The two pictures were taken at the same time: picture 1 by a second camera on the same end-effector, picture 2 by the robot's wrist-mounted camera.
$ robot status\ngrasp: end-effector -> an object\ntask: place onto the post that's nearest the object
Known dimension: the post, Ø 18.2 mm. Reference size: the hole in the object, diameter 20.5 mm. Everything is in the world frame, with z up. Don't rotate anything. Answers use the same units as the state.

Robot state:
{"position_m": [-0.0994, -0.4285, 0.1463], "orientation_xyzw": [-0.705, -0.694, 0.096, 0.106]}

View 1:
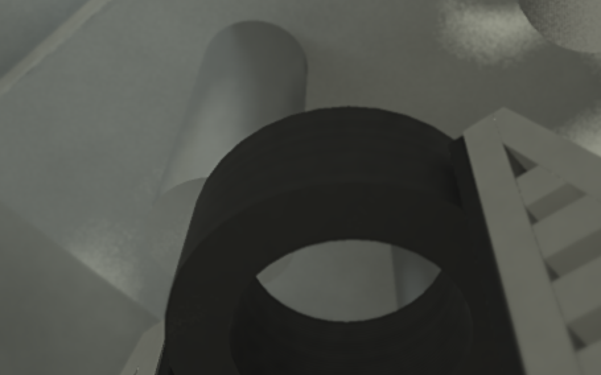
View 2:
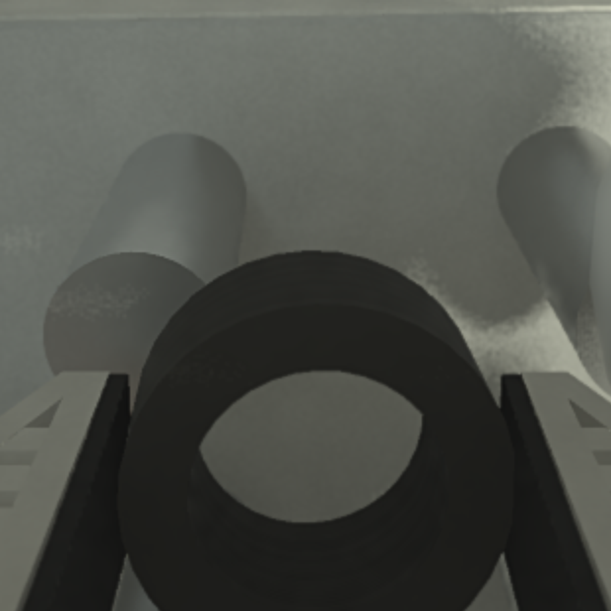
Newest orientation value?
[-0.705, -0.694, 0.096, 0.106]
